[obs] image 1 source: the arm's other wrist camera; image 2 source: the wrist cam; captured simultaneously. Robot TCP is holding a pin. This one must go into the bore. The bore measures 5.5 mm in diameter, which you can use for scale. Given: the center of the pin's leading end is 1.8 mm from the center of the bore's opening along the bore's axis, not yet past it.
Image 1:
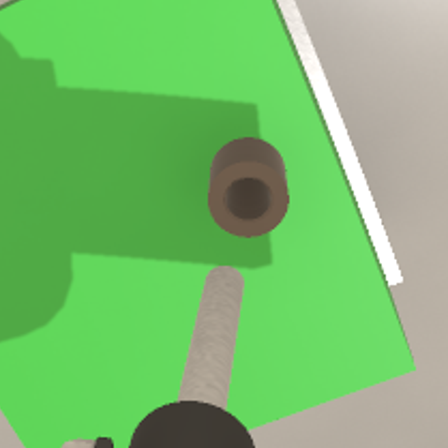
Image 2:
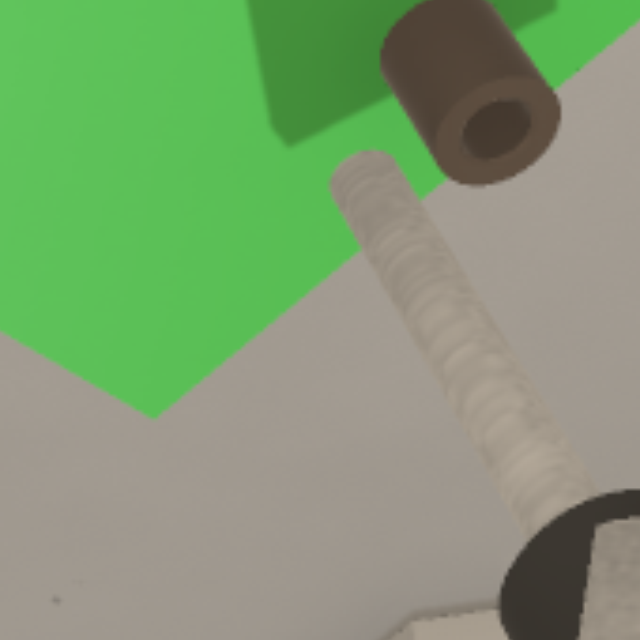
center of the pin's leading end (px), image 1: (224, 283)
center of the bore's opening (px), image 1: (248, 200)
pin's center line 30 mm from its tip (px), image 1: (201, 408)
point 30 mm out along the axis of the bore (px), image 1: (250, 304)
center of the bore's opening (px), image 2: (498, 132)
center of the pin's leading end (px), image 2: (364, 179)
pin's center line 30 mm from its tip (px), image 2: (536, 470)
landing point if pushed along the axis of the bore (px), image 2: (354, 162)
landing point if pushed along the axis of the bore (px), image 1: (224, 277)

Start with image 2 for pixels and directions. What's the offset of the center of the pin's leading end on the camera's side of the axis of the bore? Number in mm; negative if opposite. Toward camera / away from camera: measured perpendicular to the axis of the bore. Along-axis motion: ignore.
+4.8

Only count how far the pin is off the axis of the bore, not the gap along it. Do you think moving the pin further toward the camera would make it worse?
Yes

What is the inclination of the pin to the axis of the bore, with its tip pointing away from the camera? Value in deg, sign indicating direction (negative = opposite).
+4

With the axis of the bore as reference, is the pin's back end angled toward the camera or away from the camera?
toward
